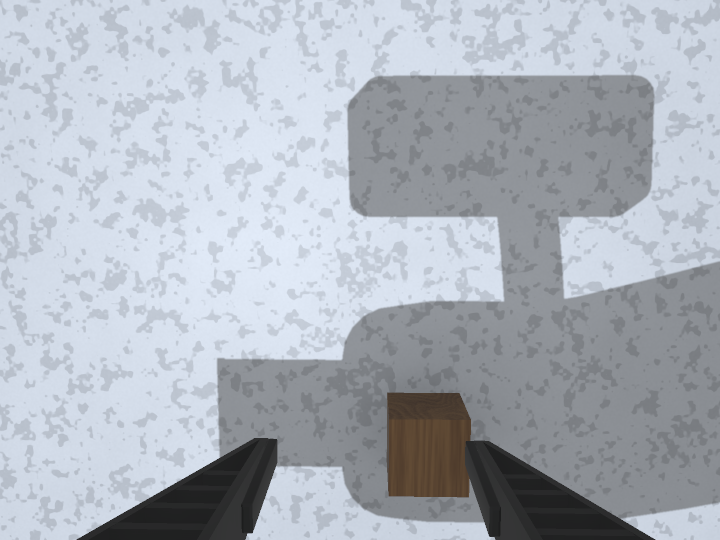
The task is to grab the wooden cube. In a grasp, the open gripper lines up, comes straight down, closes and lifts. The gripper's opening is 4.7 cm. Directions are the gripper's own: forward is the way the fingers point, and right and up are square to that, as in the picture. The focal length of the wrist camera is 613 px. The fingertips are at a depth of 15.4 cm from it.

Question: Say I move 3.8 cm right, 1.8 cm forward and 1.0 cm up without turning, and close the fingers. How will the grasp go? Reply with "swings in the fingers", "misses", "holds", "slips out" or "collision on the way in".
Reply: collision on the way in

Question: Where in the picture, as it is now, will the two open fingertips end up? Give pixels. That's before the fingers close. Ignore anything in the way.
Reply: (422, 390) and (593, 392)
